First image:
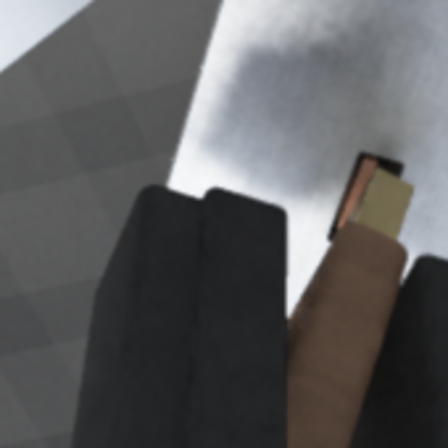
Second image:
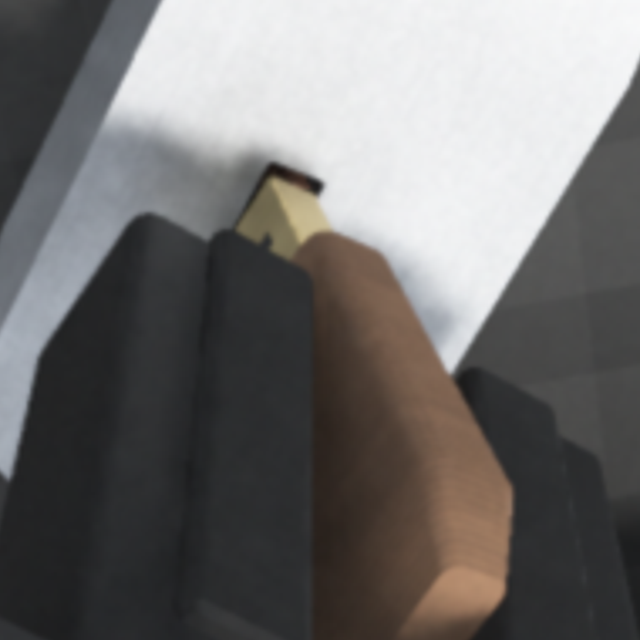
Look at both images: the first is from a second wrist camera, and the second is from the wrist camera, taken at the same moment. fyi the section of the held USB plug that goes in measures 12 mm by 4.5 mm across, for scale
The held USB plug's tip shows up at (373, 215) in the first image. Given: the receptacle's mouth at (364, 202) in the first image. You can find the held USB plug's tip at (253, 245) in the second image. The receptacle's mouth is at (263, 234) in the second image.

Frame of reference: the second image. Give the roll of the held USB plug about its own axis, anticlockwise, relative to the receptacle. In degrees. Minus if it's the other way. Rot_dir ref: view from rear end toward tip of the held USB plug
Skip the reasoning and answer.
-6
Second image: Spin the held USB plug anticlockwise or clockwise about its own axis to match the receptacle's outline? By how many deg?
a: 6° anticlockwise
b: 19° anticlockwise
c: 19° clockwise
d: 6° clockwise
a
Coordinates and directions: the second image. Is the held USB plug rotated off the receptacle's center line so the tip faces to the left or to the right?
left
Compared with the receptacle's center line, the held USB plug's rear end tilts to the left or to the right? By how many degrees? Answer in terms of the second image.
right, 9°
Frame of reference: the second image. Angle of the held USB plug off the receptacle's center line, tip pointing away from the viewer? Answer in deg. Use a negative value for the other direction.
-3
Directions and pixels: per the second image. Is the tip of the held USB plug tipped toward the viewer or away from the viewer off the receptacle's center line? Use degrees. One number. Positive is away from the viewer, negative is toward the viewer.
-3
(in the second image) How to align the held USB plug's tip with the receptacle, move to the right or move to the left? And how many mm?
right, 0.9 mm
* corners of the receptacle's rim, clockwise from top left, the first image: (359, 150), (406, 163), (369, 253), (324, 240)
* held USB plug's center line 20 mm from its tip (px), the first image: (326, 343)
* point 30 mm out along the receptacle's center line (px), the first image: (346, 407)
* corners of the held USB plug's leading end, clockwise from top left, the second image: (269, 174), (317, 195), (237, 315), (190, 295)
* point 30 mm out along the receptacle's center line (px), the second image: (294, 463)
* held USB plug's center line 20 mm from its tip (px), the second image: (319, 394)
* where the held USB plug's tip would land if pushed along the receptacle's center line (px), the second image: (251, 233)
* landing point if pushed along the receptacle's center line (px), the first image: (373, 203)
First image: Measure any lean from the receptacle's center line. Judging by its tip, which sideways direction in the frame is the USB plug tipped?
Right
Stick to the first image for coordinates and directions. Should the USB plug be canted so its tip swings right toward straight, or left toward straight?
Left
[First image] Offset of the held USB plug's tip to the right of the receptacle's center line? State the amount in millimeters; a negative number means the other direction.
+1.0
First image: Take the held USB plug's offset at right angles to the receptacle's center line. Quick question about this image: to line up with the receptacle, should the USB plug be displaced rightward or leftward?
It should be displaced leftward.
